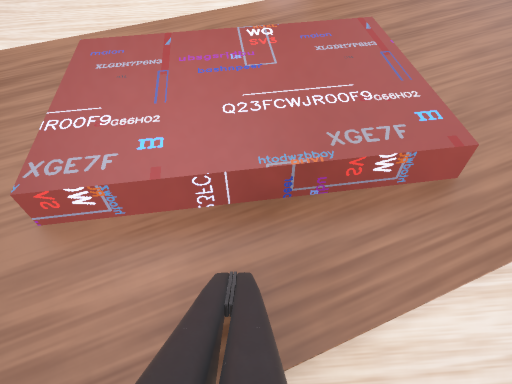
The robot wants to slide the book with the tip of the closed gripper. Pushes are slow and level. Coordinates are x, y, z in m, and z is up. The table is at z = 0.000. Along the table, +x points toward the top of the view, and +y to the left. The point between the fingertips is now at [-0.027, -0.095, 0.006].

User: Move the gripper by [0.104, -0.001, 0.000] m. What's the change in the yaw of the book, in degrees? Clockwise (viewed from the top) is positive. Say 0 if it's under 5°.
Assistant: 0
